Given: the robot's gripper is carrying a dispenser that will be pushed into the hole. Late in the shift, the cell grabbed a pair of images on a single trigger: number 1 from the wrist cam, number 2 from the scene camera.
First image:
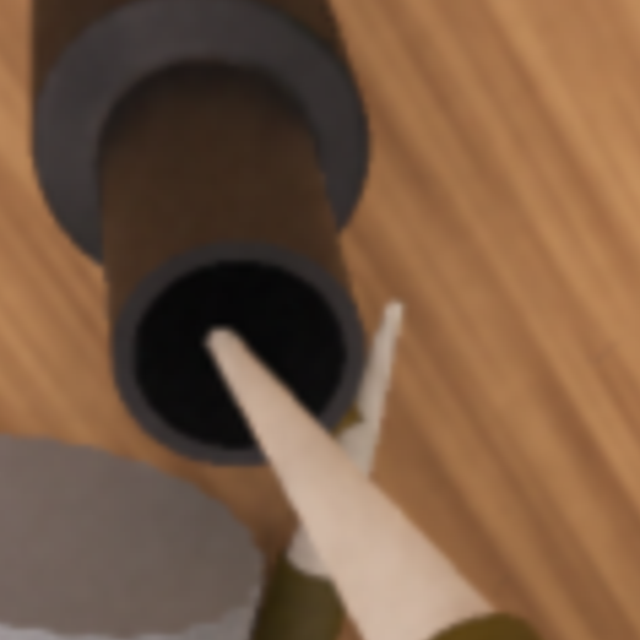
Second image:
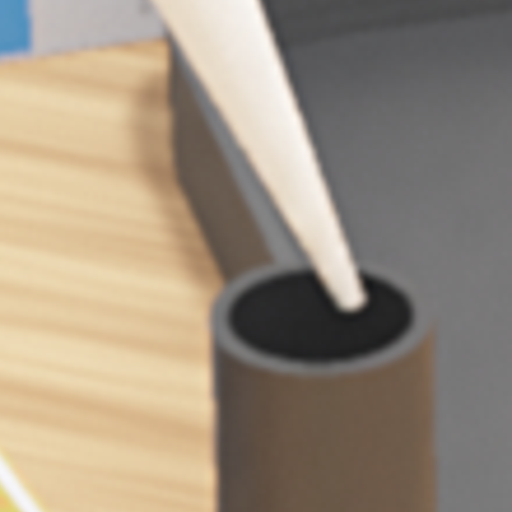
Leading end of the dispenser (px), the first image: x=220, y=339
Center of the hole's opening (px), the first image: x=240, y=356
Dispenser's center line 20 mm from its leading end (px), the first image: x=340, y=507
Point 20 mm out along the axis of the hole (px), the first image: x=263, y=487
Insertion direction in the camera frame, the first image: [-0.29, -0.47, 0.83]
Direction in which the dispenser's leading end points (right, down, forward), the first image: [-0.55, -0.58, 0.60]
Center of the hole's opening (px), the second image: x=320, y=315
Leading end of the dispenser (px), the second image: x=351, y=301
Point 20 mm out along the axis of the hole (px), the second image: x=315, y=87
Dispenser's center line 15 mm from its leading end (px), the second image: x=277, y=147
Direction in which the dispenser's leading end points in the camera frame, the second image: [0.39, 0.82, 0.42]
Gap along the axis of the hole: 1.7 mm
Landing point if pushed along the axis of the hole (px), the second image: x=351, y=320
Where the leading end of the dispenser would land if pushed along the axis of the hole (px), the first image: x=218, y=329
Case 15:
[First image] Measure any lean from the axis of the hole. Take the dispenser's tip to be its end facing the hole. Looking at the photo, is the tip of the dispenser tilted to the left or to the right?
To the left.
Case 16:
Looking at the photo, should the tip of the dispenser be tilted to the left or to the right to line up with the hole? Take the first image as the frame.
To the right.
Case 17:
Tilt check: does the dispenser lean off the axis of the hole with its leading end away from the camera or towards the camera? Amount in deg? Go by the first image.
13° towards
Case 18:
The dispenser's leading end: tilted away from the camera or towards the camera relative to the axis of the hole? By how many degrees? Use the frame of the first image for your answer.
13° towards
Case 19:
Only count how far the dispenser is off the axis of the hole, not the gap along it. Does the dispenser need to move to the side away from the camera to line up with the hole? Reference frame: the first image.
Yes
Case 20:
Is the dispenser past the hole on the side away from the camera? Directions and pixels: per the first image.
No
